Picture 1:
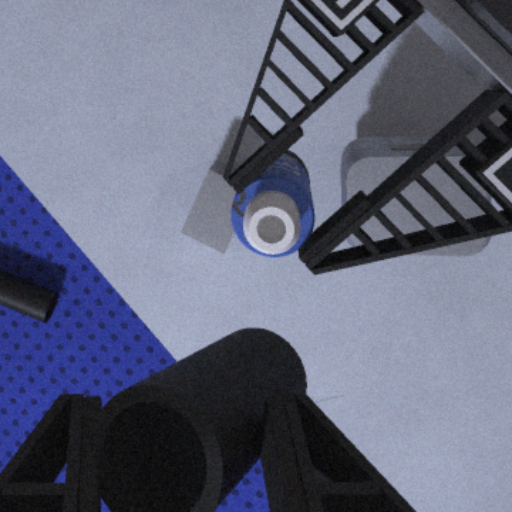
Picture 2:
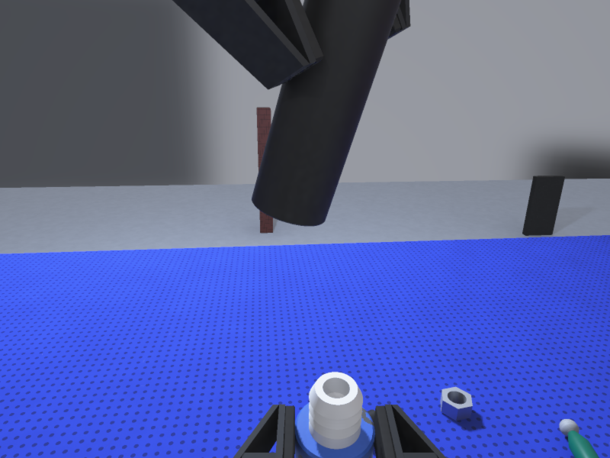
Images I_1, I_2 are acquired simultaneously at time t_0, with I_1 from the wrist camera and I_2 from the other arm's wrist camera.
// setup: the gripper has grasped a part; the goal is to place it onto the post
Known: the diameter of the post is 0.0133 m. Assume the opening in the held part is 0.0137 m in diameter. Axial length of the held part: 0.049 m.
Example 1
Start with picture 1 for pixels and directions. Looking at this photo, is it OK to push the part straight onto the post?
No. Tilt the part's rear end 14 degrees right and 10 degrees to the far side, pivoting on its leading end. Shift the part 1.73 cm to the near side. Then slide it straight on.
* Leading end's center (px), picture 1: [257, 378]
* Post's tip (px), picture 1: [271, 229]
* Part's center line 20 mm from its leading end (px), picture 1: [224, 404]
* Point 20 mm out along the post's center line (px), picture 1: [269, 252]
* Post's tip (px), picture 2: [336, 387]
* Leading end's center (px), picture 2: [288, 209]
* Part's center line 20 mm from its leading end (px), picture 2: [314, 124]
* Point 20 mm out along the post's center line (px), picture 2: [339, 320]
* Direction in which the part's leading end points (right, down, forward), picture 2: [-0.29, 0.89, 0.36]
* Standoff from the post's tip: 4.13 cm
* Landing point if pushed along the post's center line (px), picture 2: [290, 350]
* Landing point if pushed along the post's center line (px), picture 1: [264, 302]
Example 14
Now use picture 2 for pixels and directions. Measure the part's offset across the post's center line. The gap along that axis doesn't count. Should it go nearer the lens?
Yes
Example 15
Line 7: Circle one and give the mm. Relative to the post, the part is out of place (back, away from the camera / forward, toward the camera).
Back, away from the camera, 12.8 mm
